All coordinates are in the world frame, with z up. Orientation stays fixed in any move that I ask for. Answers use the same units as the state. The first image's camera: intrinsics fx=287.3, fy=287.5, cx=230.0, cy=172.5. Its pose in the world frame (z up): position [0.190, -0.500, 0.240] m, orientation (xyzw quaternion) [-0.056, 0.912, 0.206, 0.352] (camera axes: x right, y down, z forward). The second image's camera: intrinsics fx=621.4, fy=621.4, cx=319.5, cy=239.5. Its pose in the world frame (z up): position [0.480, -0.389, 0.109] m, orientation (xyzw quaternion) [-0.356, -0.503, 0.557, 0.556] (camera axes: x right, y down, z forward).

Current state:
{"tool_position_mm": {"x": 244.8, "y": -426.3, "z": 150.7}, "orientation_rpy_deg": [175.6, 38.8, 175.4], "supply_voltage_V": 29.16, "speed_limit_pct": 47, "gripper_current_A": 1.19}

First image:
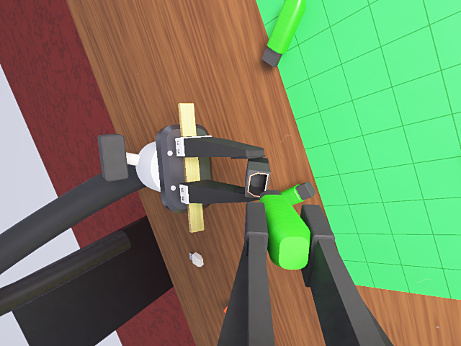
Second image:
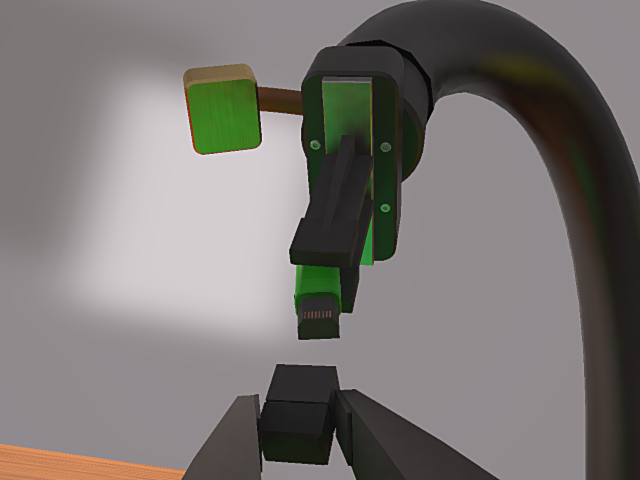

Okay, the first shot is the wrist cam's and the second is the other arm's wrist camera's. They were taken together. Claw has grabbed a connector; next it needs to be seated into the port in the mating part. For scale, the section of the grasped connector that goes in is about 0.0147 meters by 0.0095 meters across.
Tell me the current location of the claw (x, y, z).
{"x": 244.8, "y": -426.3, "z": 150.7}
